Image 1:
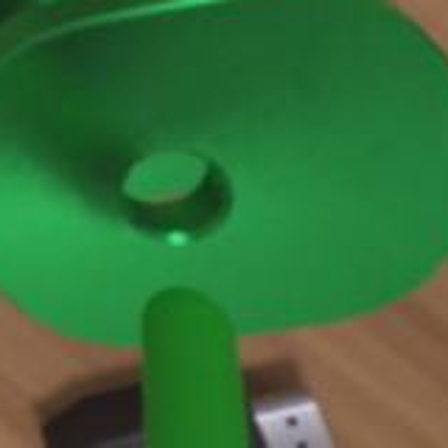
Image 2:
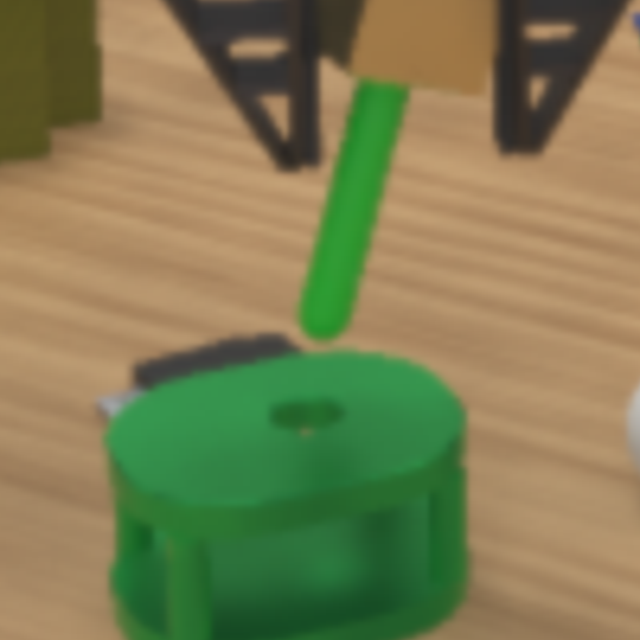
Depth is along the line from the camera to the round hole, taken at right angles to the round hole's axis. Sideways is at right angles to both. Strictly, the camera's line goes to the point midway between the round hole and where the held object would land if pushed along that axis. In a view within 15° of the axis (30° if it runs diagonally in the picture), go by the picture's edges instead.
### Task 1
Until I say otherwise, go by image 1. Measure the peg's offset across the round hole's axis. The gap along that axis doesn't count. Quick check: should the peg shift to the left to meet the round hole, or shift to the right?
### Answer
It should shift to the right.
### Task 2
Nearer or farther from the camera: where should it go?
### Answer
nearer
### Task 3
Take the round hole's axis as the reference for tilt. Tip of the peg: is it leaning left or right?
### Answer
Right.
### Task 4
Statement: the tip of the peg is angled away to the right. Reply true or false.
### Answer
true
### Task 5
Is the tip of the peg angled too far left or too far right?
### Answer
Too far right
